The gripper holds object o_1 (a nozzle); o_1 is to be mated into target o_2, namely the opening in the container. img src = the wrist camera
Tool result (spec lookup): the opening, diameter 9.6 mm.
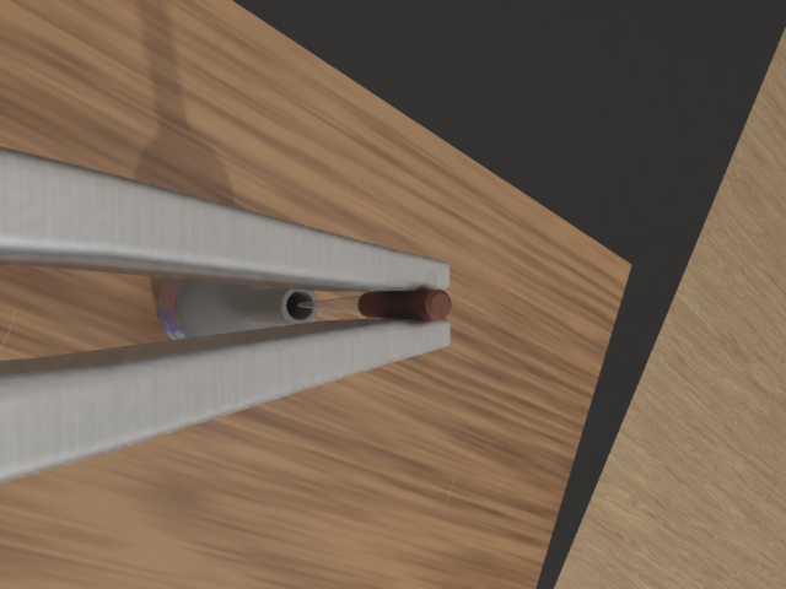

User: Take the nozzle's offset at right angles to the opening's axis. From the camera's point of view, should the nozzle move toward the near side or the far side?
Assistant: Toward the far side.
